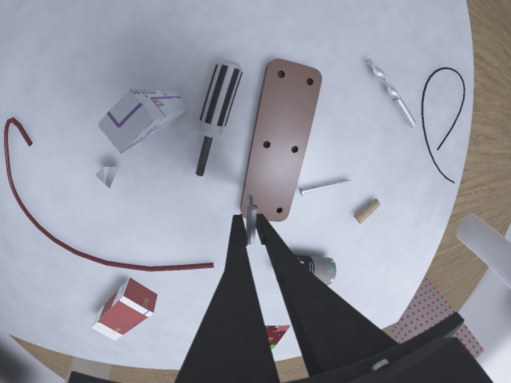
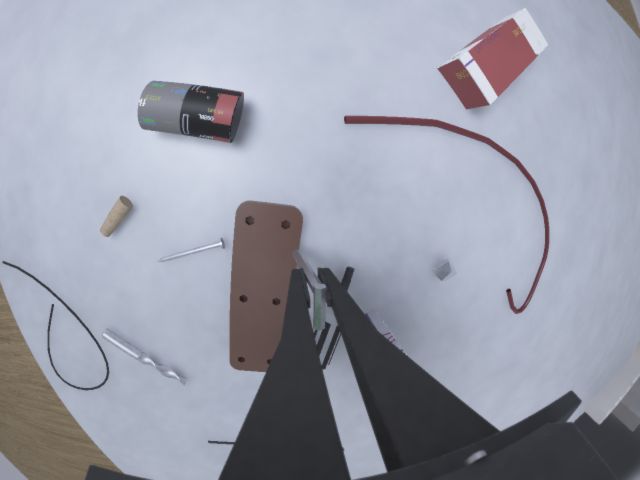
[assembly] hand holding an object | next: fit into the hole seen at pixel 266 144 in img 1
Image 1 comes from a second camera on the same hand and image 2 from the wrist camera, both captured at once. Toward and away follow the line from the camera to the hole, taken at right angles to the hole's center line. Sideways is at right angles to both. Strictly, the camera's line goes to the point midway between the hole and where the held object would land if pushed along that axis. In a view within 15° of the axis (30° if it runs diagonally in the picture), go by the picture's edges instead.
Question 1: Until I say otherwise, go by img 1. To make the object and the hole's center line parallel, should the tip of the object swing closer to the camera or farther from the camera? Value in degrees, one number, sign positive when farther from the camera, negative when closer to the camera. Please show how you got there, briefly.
Tip at (249, 197)
50 mm back along its center line: (250, 231)
If it were straight, that would be at (258, 232)
The difference has a component of 4.0 px closer to the camera
At about 1.34 px/mm, that's 4.0 / 1.34 = 3.0 mm
Its rear end leans asin(3.0 / 50) = 3° that way, so its tip points farther from the camera
Answer: -3
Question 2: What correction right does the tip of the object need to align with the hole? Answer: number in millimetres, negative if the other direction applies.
30.9
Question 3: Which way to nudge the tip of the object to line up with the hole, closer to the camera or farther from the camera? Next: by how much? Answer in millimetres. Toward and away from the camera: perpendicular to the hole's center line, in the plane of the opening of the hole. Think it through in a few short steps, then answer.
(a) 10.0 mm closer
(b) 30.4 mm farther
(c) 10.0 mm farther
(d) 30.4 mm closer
Img 1: tip at (249, 197), hole at (266, 144)
Img 2: tip at (296, 253), hole at (276, 301)
Let g be the gap along the axis, d the offset away from img 1's camera, and s the offset to the right in img 1
s ≈ -30.9 mm
In img 1 it looks 22.1 mm out along the axis: 0.28 g + 0.91 d + 0.29 s = 22.1
In img 2 it looks -30.3 mm out along the axis: 0.47 g - 0.79 d + 0.39 s = -30.3
Solving: g = 12.2 mm, d = 30.4 mm
Answer: d
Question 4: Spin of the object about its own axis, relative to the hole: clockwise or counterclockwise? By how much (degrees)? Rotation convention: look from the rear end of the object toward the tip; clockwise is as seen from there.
Unclear from this view: probably between 11 degrees clockwise and 21 degrees counterclockwise. A closer look or another angle would help.
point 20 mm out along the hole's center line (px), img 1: (272, 150)
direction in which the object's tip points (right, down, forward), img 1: [-0.04, -0.42, 0.91]
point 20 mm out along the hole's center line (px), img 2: (277, 315)
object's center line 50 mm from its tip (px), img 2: (316, 286)
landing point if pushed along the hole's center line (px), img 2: (295, 247)
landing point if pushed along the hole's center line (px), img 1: (247, 191)
